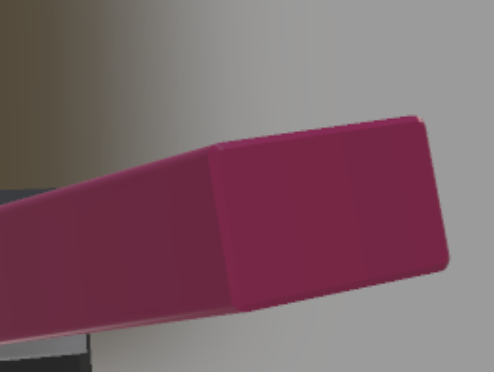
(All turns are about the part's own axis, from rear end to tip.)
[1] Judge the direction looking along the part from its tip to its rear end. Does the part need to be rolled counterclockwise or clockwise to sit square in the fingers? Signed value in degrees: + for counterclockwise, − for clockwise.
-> -6.2

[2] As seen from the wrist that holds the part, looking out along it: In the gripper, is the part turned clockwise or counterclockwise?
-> clockwise

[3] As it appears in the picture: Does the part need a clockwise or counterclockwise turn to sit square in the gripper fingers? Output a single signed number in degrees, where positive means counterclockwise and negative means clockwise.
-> -6.2

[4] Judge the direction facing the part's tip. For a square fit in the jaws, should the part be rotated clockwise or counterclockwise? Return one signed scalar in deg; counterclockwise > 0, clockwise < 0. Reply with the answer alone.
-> -6.2
